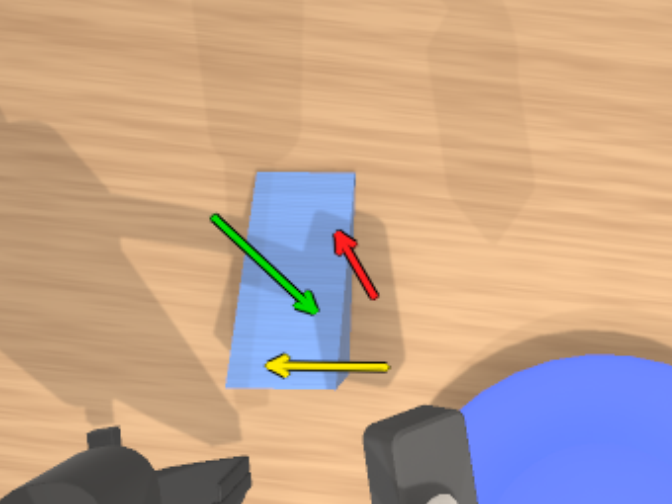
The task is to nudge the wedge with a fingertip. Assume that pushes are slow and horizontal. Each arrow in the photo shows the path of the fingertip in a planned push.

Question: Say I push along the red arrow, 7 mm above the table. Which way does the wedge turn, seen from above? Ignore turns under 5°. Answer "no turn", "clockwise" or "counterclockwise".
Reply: counterclockwise
